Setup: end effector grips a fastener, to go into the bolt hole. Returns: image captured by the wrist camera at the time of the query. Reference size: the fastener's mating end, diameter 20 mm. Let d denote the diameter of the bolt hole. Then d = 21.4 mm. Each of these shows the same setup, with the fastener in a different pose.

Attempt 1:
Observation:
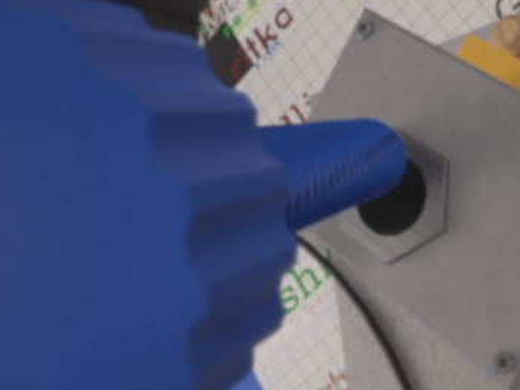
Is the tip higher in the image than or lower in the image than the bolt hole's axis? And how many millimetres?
7.6 mm higher
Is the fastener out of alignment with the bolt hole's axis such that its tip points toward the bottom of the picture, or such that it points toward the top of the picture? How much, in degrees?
12 deg up
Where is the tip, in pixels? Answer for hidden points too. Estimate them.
(370, 157)
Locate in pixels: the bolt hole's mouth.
(390, 195)

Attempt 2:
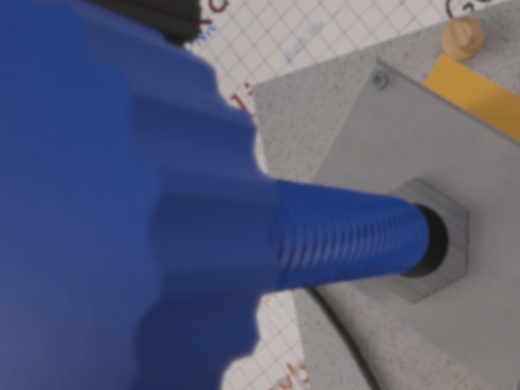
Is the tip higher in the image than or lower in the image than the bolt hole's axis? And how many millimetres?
1.4 mm higher
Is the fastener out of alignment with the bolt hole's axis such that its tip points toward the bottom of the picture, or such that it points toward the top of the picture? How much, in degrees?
0 deg
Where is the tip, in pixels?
(393, 235)
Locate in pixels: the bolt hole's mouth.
(413, 240)

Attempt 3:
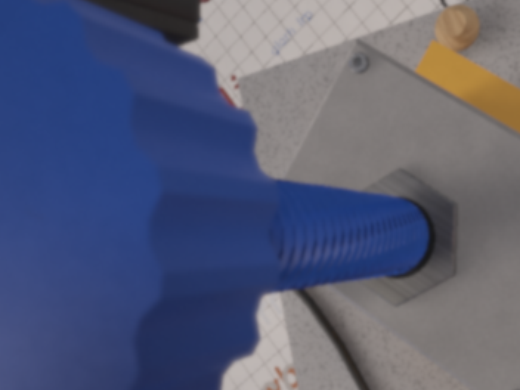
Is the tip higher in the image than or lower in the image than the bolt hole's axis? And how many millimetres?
0.5 mm higher
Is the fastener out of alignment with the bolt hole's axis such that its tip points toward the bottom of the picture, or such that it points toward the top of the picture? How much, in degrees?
0 deg
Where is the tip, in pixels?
(393, 235)
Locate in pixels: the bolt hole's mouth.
(396, 237)
